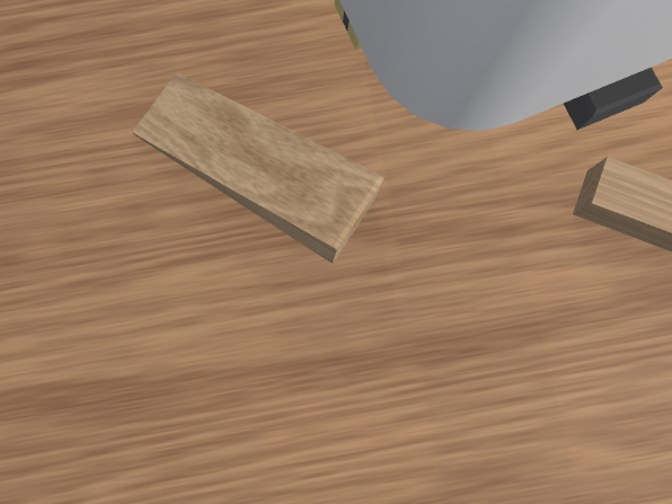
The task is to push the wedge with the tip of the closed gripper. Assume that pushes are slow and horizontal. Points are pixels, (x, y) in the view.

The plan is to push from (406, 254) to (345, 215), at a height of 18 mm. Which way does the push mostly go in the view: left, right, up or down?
left

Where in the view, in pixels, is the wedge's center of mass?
(280, 177)

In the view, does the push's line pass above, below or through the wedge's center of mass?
Through it

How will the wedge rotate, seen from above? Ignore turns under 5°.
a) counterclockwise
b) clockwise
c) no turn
c
